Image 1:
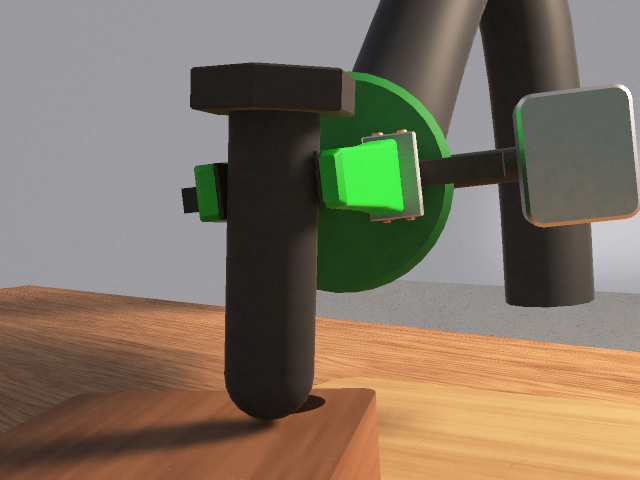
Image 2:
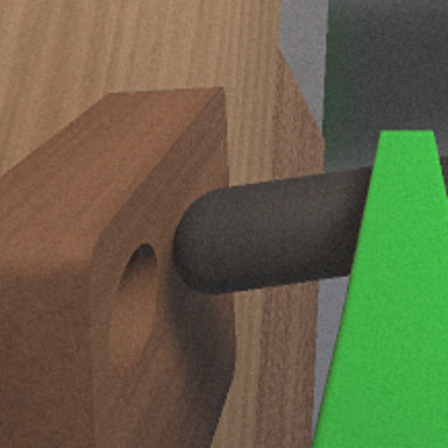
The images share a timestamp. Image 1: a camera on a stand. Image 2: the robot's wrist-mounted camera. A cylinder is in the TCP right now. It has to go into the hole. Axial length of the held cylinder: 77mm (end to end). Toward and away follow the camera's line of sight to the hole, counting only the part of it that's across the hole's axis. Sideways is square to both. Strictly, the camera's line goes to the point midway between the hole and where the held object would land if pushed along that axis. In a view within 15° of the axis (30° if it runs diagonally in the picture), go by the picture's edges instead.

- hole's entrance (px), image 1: [282, 404]
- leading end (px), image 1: [268, 417]
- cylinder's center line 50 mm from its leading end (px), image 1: [273, 195]
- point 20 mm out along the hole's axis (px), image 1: [277, 322]
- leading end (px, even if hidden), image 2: [176, 245]
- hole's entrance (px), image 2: [135, 307]
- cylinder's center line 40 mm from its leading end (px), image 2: [353, 219]
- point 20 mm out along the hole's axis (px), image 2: [237, 302]
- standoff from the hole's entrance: 1.3 mm
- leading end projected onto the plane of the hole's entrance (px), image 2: [170, 245]
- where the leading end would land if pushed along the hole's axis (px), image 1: [268, 423]
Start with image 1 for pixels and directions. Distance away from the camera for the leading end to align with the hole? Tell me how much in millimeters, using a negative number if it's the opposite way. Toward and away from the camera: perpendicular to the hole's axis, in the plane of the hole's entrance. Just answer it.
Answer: 17.3
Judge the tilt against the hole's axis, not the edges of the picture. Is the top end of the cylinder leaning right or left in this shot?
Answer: Right.
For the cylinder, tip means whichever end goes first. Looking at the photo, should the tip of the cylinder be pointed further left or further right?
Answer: It should be pointed further right.
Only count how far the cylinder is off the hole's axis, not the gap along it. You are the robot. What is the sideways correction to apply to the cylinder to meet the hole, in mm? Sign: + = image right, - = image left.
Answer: +3.5 mm
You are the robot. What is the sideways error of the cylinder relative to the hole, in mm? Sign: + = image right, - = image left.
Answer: -3.5 mm
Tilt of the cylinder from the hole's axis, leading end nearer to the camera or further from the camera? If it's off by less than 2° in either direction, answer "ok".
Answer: ok
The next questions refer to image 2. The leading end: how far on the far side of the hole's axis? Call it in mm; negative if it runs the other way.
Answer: 14.3
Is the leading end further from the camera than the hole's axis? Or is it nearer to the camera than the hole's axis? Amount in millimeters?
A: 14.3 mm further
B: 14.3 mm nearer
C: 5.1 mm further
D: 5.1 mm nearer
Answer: A
